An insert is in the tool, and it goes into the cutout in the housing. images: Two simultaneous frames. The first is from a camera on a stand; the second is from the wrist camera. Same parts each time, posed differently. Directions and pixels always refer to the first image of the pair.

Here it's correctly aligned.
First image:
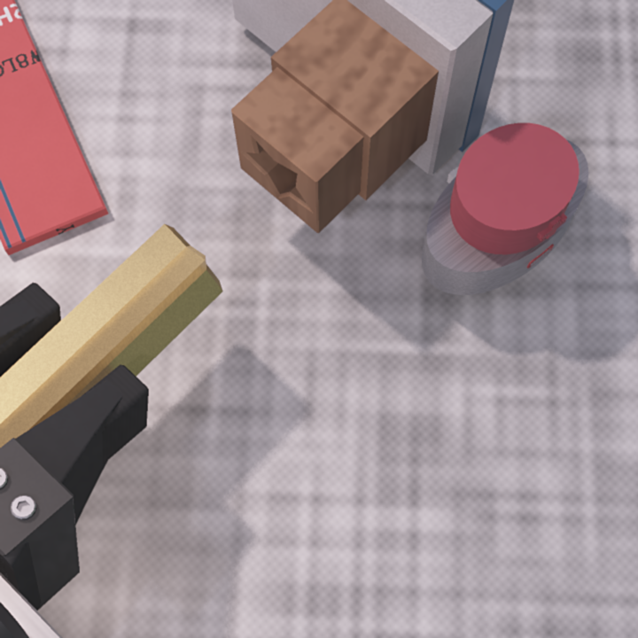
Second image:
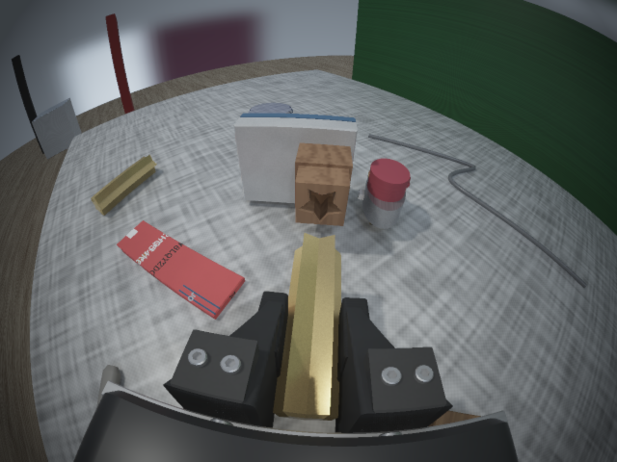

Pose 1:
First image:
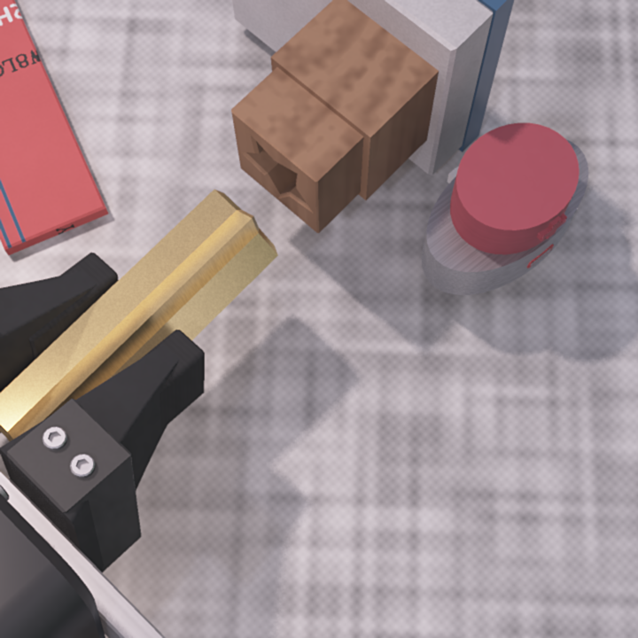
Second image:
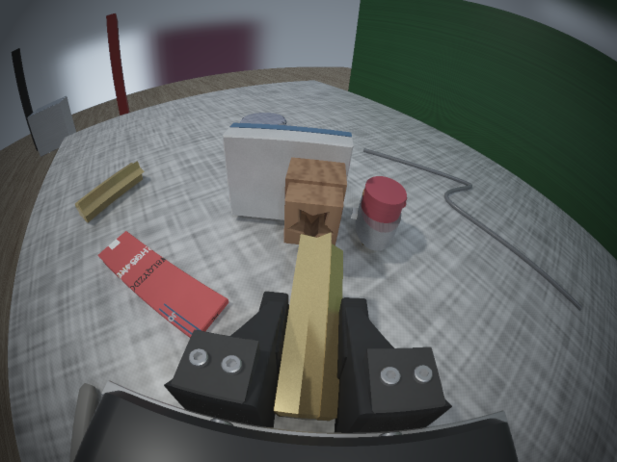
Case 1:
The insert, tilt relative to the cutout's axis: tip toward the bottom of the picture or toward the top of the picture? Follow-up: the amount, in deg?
0 degrees

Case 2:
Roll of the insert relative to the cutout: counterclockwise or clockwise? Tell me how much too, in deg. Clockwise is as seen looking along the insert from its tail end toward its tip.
14 degrees counterclockwise

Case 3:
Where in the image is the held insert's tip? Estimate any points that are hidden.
[247, 220]

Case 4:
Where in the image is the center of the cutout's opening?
[275, 174]

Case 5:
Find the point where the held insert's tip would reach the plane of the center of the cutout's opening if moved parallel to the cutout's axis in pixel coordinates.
[288, 182]

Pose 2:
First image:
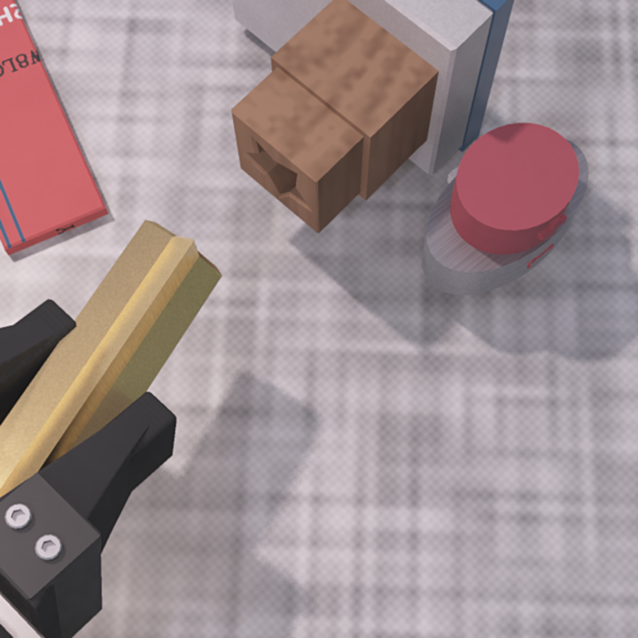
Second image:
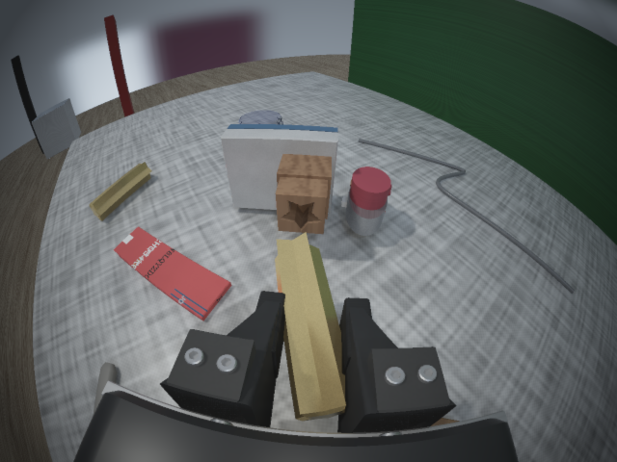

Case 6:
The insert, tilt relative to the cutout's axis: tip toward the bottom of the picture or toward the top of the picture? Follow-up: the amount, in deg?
12 degrees up

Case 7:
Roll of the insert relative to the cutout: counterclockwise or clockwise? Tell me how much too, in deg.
11 degrees counterclockwise

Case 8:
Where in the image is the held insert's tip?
[182, 246]

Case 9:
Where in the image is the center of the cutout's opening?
[275, 174]

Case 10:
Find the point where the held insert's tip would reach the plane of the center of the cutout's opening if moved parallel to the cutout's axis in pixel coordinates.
[274, 159]
